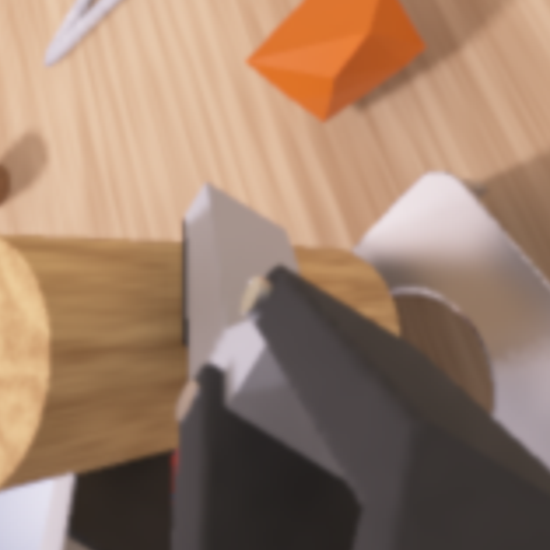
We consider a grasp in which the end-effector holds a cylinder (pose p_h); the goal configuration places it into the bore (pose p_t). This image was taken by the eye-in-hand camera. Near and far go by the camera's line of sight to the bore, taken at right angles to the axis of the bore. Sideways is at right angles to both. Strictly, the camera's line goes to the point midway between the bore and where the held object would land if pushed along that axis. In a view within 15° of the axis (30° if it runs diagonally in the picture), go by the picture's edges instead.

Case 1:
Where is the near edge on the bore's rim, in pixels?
x=488, y=365

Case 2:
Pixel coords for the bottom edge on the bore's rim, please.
x=440, y=467

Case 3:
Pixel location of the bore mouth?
x=418, y=376

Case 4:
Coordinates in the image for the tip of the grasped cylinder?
x=334, y=322

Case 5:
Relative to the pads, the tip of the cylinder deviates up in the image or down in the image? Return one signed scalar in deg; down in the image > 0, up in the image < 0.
2

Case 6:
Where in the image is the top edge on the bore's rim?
x=398, y=293

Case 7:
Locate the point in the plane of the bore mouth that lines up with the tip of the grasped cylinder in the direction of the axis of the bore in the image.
x=357, y=319

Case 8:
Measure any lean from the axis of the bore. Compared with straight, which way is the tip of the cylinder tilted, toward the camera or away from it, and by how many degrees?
Away from the camera, 2°

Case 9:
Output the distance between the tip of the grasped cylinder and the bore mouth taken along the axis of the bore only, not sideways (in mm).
12.0 mm

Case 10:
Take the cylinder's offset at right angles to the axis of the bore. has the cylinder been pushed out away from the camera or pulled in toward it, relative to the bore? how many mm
pushed out away from the camera, 12.4 mm

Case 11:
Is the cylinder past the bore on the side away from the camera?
Yes
